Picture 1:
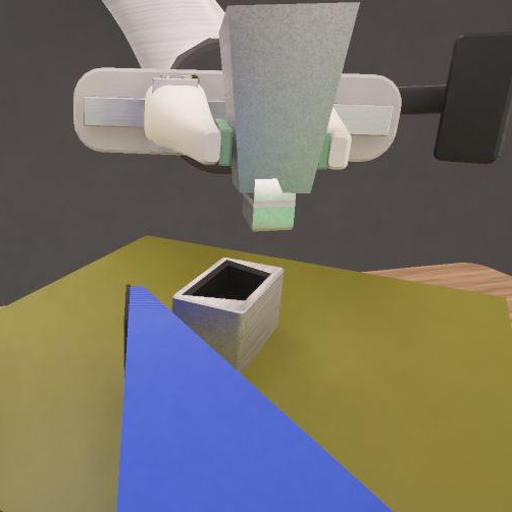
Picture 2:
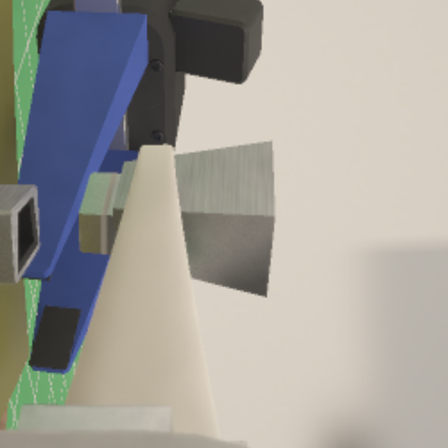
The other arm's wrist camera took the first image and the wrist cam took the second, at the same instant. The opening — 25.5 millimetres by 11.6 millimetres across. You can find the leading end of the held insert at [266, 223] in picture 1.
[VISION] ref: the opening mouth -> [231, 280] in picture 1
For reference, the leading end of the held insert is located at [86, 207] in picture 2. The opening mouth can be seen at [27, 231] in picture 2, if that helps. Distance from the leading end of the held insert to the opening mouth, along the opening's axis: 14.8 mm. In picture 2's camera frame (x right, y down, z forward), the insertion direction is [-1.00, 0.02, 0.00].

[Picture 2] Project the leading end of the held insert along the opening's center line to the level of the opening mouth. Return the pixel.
[24, 207]
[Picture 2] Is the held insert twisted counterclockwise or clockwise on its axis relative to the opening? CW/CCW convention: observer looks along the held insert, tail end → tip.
Counterclockwise
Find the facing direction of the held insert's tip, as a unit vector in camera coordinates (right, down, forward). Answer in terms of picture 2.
[-1.00, -0.05, 0.06]
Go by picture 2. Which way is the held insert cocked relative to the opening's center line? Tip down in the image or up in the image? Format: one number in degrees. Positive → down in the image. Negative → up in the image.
-4
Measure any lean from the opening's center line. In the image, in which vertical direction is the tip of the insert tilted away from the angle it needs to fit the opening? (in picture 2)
Up
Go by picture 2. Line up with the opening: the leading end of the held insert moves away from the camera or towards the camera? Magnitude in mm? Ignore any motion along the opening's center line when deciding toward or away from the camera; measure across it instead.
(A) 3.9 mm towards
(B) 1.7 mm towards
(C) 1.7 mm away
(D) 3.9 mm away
D
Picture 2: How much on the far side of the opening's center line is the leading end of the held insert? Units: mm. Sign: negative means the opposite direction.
-3.9
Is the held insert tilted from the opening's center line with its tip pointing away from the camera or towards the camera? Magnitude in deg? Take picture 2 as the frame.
Away, 3°
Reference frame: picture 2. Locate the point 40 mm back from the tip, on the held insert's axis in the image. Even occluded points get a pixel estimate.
[257, 216]
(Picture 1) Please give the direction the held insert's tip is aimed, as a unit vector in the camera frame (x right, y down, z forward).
[0.00, 0.96, 0.27]
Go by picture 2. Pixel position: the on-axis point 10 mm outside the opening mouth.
[68, 231]
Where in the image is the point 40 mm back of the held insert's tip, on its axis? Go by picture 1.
[278, 34]
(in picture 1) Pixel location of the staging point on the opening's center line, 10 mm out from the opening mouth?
[234, 241]
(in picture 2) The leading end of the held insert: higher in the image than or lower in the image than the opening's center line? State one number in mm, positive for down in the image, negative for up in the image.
-5.6
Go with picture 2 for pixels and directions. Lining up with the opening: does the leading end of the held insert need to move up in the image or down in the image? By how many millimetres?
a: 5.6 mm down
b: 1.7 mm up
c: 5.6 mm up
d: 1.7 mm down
a
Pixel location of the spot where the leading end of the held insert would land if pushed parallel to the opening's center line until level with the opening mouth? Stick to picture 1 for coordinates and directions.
[260, 282]
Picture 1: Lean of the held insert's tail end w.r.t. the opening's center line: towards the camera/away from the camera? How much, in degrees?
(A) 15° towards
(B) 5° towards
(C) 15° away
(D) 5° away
D
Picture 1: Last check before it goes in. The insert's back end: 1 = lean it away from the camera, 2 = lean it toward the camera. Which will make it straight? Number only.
2
